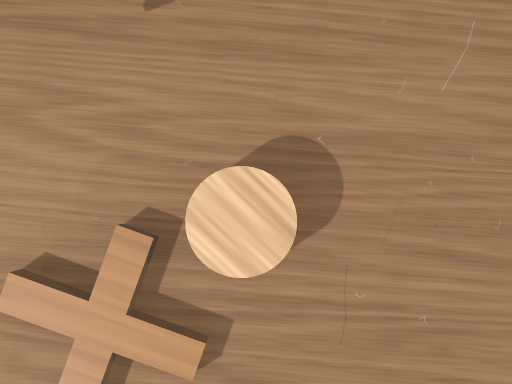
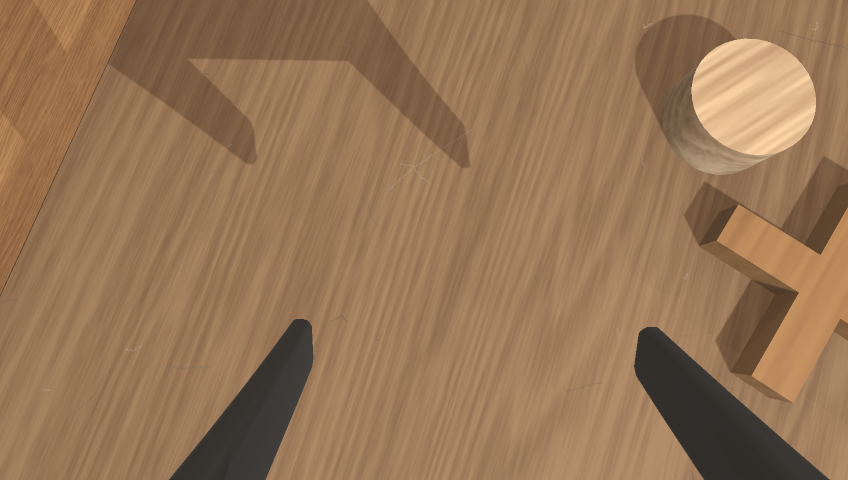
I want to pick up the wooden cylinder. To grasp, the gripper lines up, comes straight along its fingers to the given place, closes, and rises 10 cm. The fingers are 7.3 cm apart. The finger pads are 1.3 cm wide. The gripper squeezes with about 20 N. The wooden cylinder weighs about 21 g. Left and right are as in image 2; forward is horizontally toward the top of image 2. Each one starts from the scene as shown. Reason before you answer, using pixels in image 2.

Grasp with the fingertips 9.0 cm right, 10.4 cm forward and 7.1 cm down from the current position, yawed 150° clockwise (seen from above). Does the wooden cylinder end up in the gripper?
Open fingertips: [604, 108] and [763, 23]
Their height above the table: 0.6 cm
Way in: clear.
The fingers overlap it by 0.5 cm from their tips.
They only catch its edge, so the first finger pushes it aside.
Answer: No.

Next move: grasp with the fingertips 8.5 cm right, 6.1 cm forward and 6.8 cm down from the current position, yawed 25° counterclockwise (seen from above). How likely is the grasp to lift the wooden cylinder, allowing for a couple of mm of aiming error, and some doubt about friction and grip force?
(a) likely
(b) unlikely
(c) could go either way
Open fingertips: [597, 208] and [773, 131]
Their height above the table: 0.9 cm
Way in: a finger hits the wooden cylinder at [807, 127].
Answer: b
